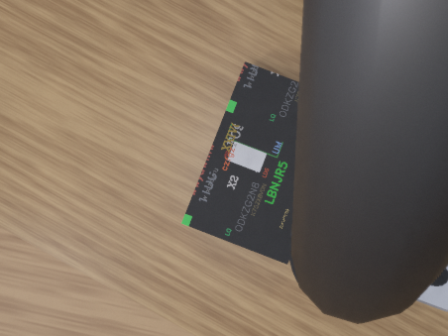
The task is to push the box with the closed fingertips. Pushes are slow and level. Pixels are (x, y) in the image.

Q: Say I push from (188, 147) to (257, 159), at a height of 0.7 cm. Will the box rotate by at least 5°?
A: No
